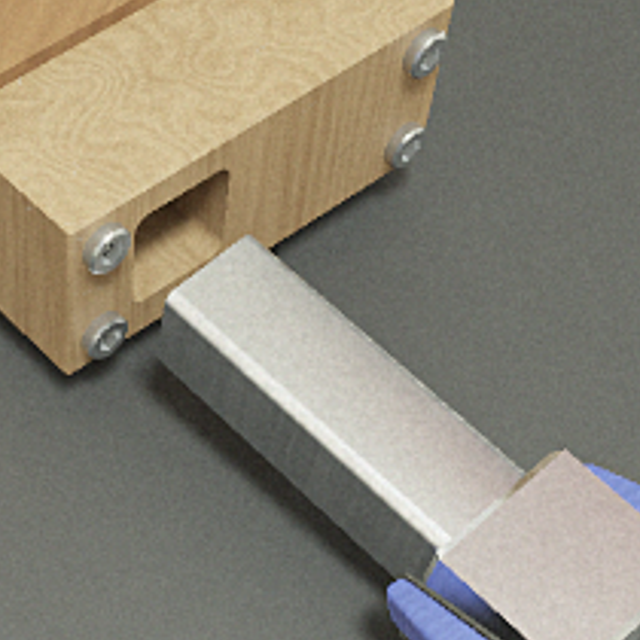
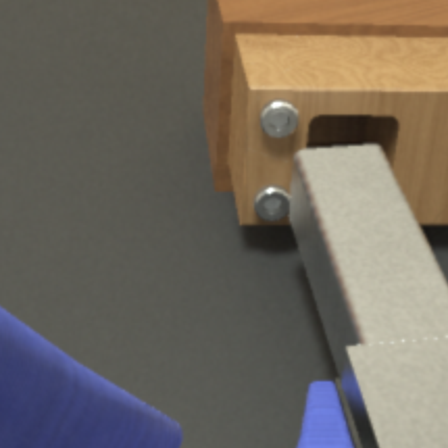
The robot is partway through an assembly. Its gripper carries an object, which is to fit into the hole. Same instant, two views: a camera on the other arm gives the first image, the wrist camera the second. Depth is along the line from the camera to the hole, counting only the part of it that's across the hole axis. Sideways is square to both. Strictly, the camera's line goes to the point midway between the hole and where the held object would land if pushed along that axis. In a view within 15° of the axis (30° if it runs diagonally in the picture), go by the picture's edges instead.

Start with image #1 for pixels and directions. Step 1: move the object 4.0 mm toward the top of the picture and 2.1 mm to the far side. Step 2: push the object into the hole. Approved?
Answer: Not yet. Swing the object's back end 7.9° to the near side, pivoting on its tip. Twist it 2.7° clockwise, as seen from its back end. Then make that move, and slide it straight in.
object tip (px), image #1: x=203, y=297
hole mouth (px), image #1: x=180, y=236
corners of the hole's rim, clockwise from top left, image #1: x=135, y=221, x=231, y=163, x=222, y=250, x=131, y=307
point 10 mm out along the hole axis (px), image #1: x=230, y=279
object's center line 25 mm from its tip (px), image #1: x=341, y=421
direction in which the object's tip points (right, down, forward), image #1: [-0.65, -0.68, 0.33]
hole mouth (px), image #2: x=350, y=156
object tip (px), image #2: x=335, y=184
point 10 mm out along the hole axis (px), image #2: x=361, y=182
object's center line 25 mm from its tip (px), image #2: x=373, y=281
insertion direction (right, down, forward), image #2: [-0.09, -0.47, 0.88]
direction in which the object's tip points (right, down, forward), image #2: [-0.15, -0.57, 0.81]
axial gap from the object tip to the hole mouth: 9.8 mm
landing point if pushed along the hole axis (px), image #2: x=325, y=158
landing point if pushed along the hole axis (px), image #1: x=154, y=255
